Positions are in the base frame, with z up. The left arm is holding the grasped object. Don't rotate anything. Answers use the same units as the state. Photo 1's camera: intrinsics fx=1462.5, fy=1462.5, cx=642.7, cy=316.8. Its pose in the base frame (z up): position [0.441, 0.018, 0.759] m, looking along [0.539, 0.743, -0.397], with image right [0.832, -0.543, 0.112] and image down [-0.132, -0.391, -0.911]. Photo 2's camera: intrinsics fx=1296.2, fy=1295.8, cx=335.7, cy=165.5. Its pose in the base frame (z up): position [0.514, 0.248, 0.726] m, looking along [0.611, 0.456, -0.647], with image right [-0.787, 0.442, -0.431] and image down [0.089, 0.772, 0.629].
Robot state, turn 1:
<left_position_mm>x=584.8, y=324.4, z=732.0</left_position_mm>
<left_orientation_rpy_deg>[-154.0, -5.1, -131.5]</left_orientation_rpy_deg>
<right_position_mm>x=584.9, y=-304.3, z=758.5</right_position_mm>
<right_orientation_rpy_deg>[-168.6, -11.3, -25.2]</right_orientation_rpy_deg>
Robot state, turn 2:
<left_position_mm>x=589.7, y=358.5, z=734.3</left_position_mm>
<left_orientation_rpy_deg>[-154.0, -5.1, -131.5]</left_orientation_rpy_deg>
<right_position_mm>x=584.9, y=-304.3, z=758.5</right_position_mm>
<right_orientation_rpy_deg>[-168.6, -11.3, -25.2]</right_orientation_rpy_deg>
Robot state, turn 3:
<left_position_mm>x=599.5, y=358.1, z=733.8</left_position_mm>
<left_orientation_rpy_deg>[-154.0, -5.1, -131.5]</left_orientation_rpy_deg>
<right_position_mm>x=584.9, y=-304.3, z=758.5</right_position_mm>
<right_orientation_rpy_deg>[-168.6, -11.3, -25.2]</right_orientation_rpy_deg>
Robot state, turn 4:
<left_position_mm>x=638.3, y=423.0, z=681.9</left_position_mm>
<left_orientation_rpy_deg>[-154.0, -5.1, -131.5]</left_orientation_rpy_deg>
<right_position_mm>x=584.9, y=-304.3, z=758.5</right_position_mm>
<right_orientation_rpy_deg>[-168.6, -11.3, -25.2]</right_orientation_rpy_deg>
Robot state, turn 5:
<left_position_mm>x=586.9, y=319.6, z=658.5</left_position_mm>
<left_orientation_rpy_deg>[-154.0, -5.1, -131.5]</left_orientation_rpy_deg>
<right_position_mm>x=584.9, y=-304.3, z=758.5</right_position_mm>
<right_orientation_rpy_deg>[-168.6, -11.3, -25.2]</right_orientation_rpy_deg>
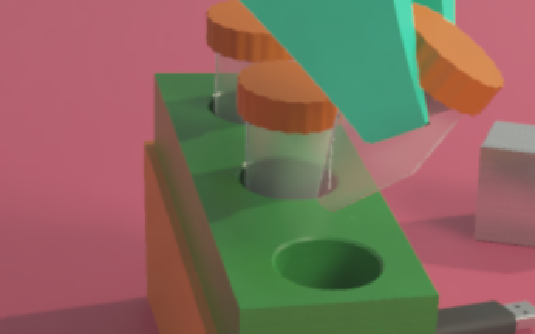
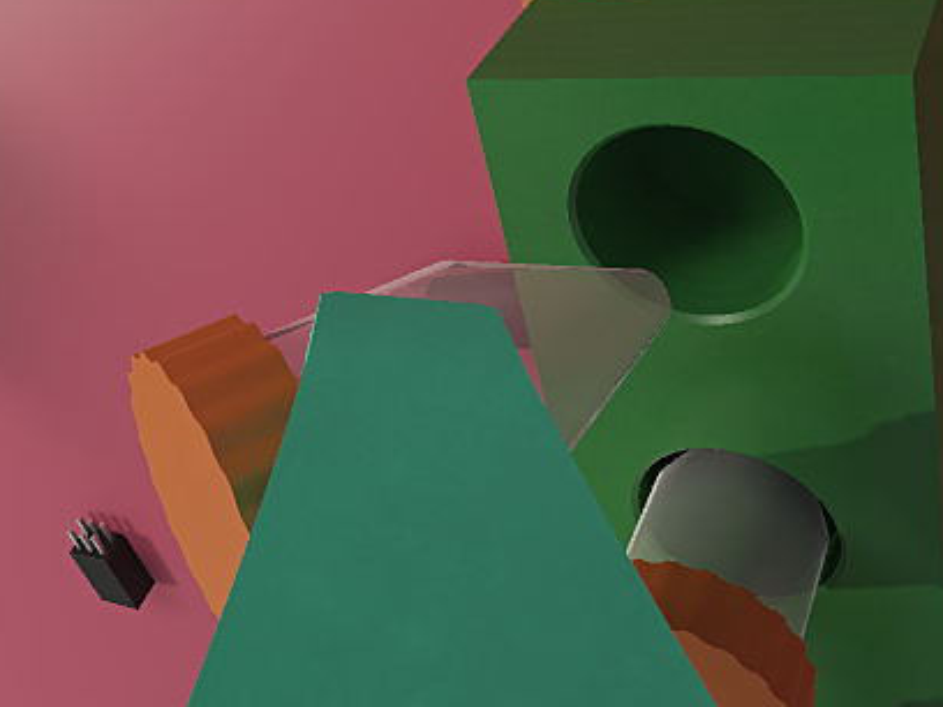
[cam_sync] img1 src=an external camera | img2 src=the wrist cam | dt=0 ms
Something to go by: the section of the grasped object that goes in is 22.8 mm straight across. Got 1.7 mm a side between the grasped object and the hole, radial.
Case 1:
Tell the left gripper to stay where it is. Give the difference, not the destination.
x=0.0, y=0.0, z=0.0
